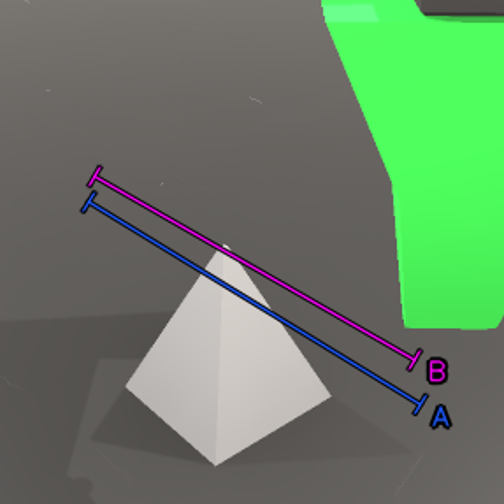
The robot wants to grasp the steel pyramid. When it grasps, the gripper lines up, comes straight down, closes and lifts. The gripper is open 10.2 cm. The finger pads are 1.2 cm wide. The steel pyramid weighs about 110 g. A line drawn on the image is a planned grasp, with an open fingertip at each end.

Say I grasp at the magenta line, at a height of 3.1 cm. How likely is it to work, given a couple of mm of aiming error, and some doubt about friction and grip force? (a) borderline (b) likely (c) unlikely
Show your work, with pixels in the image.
Open fingertips: (94, 176) and (414, 360)
Way in: clear.
The fingers overlap it by 0.7 cm from their tips.
Width at the pads: 0.6 cm
Once gripped, the pads press on it about 25° from head-on.
Weight: about 110 g
Center of mass: (226, 356), 0.2 cm horizontally from the middle of where it's gripped
The pads can hold that.
Answer: b
